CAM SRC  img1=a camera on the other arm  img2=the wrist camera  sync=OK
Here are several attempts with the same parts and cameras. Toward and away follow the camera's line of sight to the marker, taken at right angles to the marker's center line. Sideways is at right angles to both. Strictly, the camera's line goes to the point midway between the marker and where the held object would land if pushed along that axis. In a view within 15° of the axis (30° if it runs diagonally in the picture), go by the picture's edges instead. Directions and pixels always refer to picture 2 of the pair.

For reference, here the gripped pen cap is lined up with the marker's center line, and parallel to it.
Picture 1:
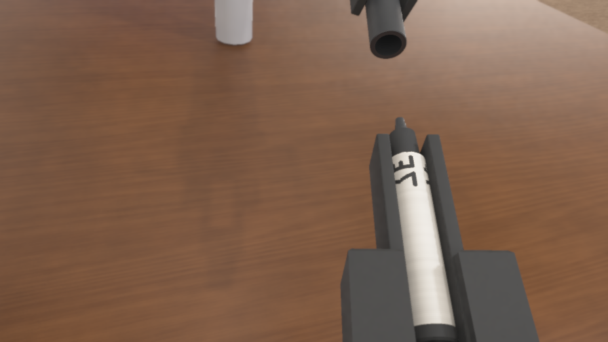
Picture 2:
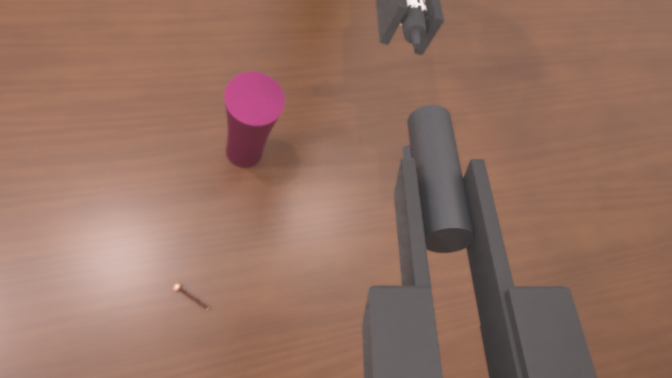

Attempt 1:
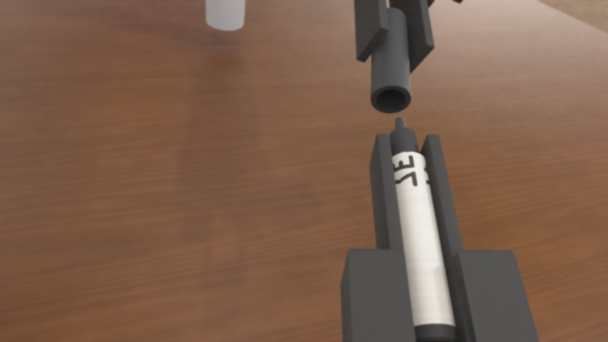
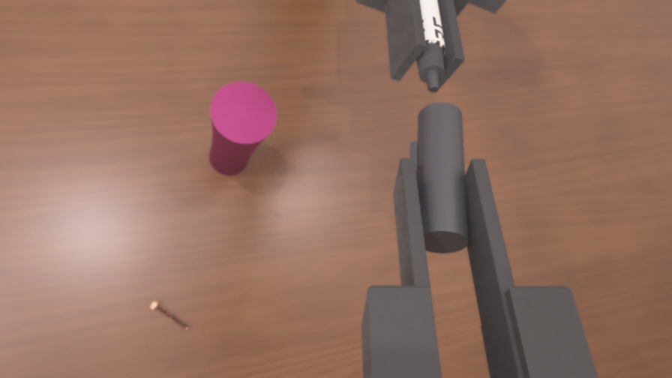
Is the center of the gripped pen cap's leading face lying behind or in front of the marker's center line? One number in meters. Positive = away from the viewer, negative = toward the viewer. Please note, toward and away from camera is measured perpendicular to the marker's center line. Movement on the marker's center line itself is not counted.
0.002
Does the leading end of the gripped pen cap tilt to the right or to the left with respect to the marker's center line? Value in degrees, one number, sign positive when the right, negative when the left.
5.5
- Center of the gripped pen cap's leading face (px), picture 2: (439,116)
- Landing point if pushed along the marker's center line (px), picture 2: (436,93)
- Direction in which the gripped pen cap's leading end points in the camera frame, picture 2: [0.10, -0.85, 0.52]

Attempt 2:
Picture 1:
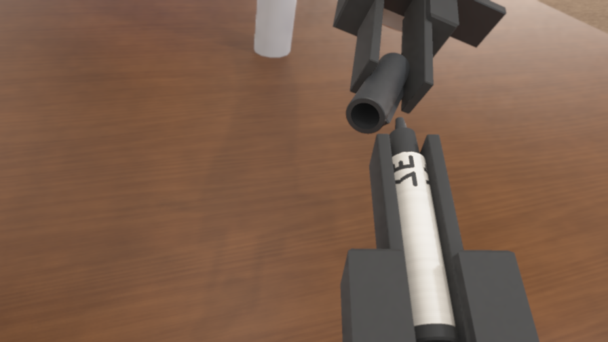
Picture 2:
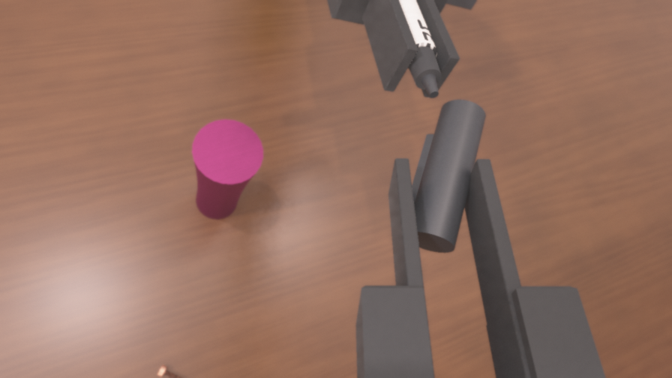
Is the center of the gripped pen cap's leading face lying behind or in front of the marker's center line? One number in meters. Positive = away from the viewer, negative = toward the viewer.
0.010
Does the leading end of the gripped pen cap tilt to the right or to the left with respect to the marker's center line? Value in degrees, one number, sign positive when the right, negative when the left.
29.0
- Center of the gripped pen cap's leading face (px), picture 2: (463,112)
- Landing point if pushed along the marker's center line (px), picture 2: (460,105)
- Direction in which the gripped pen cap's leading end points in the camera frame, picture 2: [0.31, -0.87, 0.38]

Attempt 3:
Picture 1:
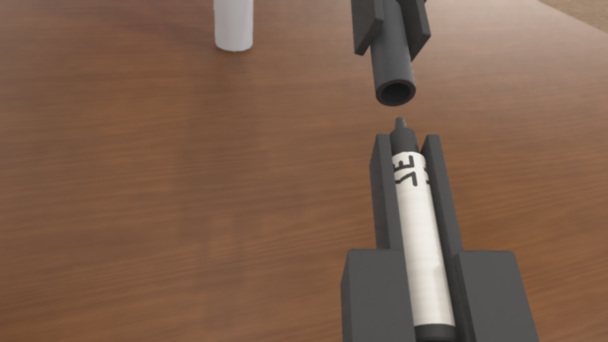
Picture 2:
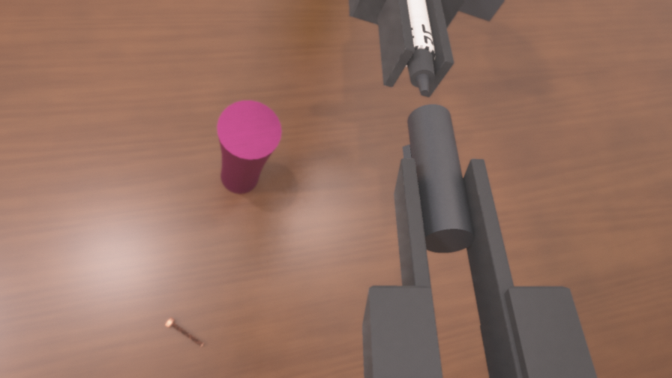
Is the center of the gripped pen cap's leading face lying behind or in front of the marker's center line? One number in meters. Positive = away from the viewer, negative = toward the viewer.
0.000
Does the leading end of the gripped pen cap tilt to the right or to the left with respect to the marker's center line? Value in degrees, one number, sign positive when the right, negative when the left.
0.0
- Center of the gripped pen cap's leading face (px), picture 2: (428,118)
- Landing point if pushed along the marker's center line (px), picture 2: (424,92)
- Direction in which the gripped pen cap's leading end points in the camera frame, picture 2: [-0.01, -0.82, 0.57]

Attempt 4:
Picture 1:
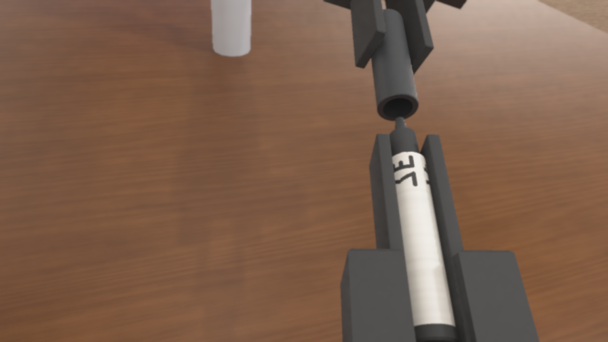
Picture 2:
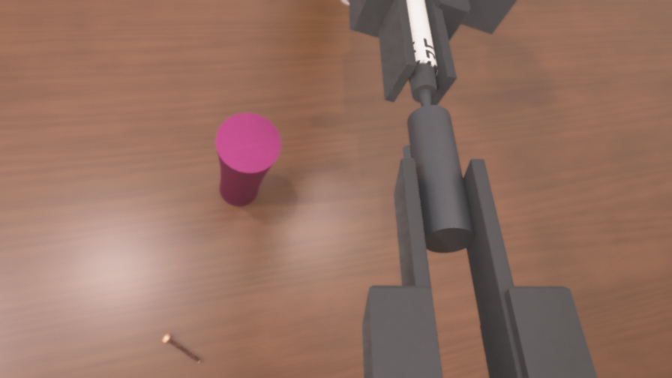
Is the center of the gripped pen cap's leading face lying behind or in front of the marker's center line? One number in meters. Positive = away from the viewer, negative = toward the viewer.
0.000
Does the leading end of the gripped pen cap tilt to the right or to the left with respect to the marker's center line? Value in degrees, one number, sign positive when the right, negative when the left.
-0.1
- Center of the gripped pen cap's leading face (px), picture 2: (428,119)
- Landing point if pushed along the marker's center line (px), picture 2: (426,108)
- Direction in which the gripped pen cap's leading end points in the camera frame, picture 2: [-0.01, -0.82, 0.58]
